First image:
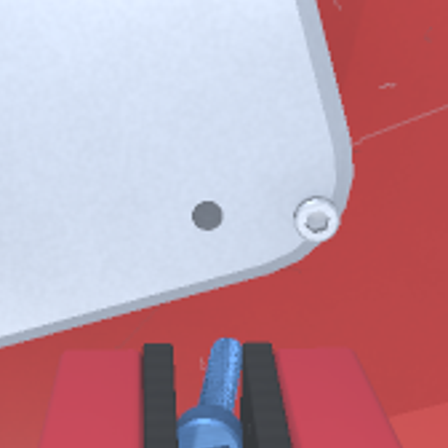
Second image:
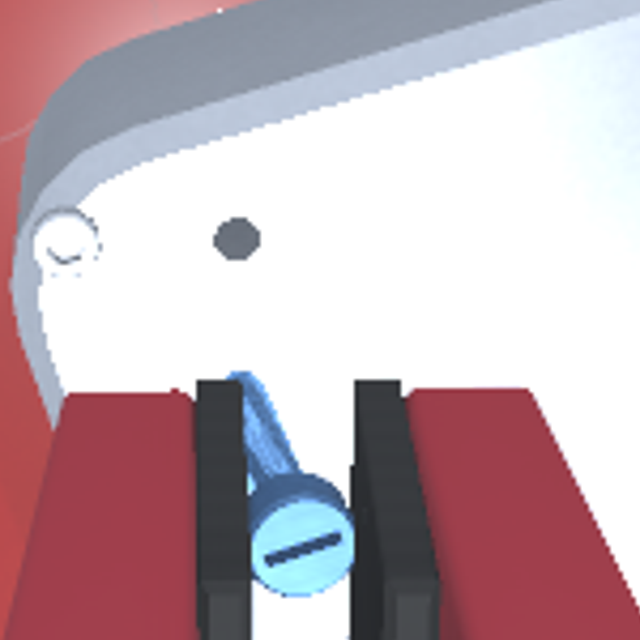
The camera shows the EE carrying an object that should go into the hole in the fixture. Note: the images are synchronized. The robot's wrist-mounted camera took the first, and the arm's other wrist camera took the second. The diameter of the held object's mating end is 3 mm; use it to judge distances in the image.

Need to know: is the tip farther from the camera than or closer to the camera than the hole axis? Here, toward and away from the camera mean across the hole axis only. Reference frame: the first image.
farther
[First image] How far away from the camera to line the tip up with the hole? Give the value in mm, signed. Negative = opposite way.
-2.3
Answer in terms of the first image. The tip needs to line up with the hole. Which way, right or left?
left
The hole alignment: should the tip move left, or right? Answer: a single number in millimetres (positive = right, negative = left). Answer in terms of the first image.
-1.1
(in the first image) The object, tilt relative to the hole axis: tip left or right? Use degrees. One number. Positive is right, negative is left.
+6.6
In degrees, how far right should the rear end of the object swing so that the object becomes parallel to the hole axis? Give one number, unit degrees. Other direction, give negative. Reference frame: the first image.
+6.6
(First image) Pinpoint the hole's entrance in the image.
(207, 215)
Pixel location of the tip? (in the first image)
(227, 351)
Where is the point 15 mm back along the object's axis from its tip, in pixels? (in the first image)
(211, 429)
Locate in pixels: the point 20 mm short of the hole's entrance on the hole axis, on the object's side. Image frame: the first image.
(211, 285)
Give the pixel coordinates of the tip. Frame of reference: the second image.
(239, 392)
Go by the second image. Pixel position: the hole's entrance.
(237, 239)
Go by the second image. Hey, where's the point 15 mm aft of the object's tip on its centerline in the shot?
(288, 511)
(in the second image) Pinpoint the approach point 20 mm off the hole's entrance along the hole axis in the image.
(252, 356)
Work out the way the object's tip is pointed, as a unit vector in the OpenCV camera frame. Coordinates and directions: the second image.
[-0.14, -0.42, 0.90]
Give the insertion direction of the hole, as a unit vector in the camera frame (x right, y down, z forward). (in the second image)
[-0.02, -0.43, 0.90]
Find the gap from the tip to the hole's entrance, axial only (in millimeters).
30.2 mm
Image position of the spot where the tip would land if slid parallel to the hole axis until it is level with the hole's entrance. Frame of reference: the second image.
(217, 209)
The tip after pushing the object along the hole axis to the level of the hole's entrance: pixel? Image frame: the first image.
(219, 235)
